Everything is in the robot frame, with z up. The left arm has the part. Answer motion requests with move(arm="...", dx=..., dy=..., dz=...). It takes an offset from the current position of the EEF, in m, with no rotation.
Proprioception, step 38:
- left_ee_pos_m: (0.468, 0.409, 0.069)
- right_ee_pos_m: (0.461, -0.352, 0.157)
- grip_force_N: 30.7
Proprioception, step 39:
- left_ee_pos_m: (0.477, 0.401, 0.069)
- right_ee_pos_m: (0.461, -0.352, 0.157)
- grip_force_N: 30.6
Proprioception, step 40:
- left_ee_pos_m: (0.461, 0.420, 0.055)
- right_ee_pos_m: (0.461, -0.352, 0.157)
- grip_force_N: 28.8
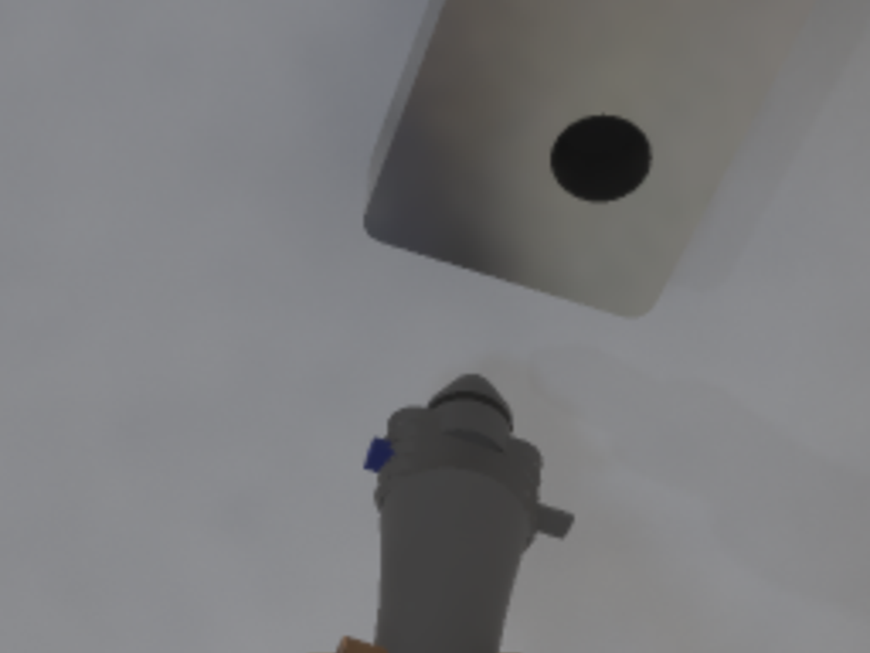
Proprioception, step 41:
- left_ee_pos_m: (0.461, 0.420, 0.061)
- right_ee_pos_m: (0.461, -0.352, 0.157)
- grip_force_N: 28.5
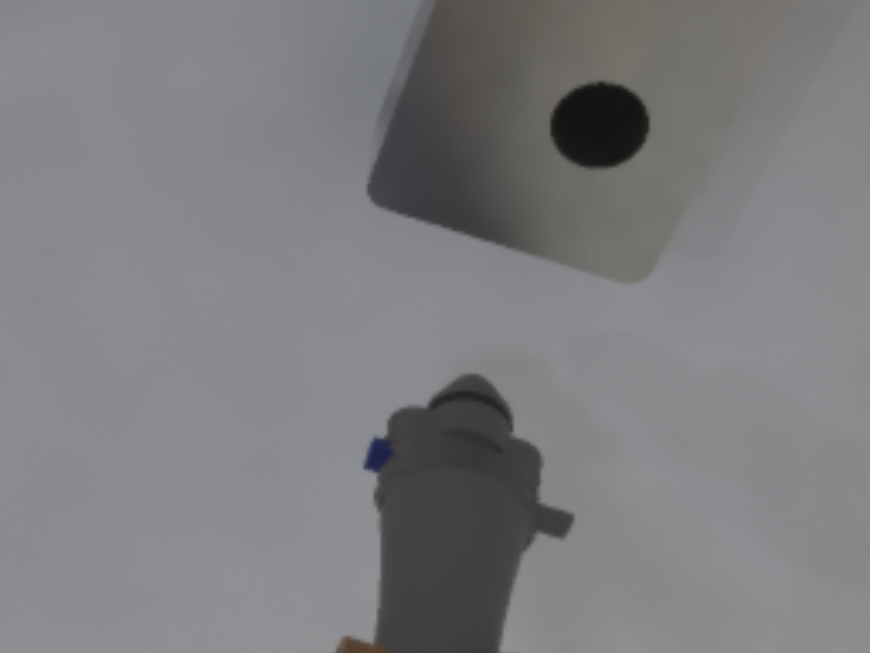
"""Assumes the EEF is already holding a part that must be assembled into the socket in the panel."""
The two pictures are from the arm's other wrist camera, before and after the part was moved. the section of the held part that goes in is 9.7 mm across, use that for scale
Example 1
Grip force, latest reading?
28.5 N
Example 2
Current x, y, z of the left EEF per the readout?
(0.461, 0.420, 0.061)
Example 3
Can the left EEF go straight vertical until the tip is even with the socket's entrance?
move(arm="left", dx=0.000, dy=0.000, dz=-0.006)
